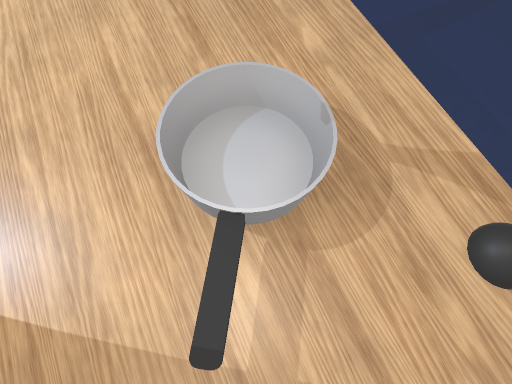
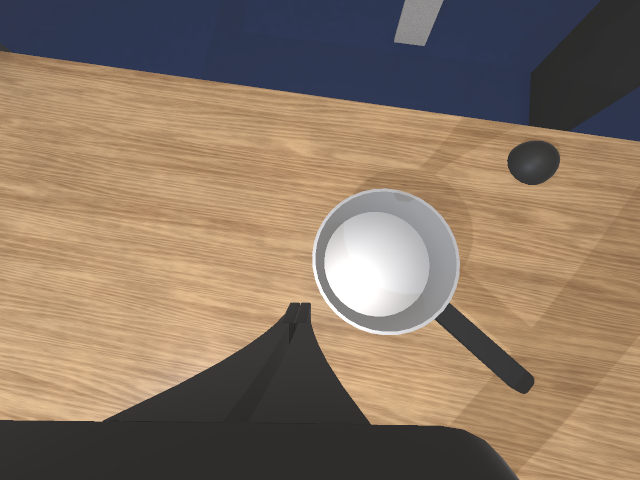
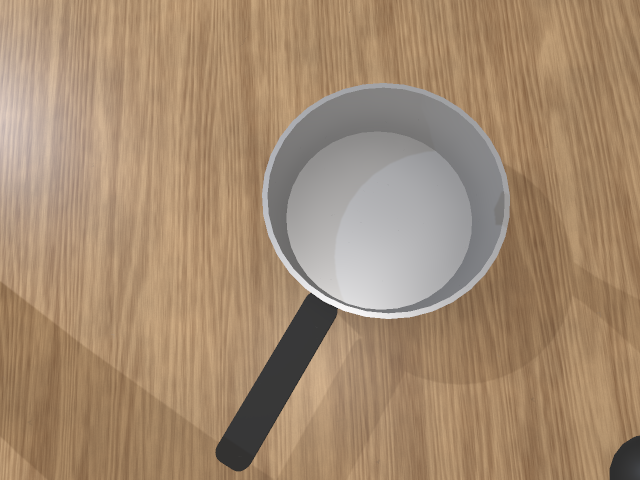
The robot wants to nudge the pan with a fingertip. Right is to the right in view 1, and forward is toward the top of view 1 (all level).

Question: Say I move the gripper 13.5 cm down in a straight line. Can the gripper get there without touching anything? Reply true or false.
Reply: true
